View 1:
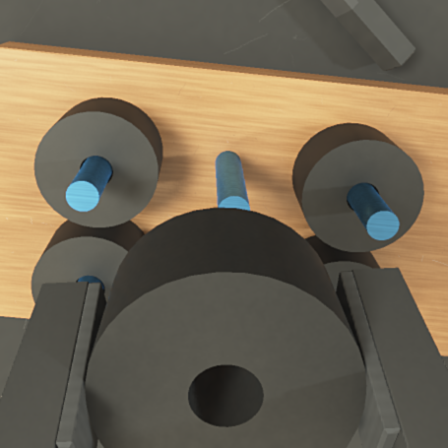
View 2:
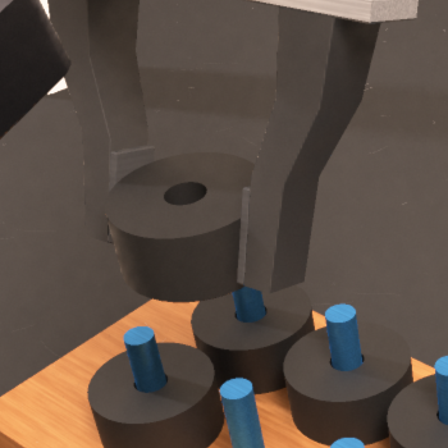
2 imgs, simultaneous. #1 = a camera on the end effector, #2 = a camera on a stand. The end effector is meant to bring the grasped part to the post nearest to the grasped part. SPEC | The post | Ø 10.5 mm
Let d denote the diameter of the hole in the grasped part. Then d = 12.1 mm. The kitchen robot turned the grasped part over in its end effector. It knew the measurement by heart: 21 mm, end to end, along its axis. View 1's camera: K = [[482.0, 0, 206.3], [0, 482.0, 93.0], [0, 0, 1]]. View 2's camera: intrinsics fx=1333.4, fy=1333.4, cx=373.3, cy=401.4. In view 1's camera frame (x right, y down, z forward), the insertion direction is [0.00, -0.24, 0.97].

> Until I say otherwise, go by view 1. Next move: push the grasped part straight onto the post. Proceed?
No. Shift the grasped part 5.3 mm right and 9.1 mm farther from the camera. Then push it straight on.
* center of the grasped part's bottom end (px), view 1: [221, 308]
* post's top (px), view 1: [234, 211]
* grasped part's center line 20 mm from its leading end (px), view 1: [225, 391]
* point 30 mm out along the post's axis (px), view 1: [240, 265]
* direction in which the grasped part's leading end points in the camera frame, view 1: [0.00, -0.24, 0.97]
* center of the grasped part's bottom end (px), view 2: [199, 256]
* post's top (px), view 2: [236, 388]
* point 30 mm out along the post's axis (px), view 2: [219, 313]
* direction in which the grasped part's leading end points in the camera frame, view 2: [0.10, 0.76, 0.64]
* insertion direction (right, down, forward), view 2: [0.10, 0.76, 0.64]
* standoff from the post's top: 57.8 mm
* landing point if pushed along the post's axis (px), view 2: [233, 410]
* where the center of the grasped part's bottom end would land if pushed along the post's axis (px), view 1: [215, 186]
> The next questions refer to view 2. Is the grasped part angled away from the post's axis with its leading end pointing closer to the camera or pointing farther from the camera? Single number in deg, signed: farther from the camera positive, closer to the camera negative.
0
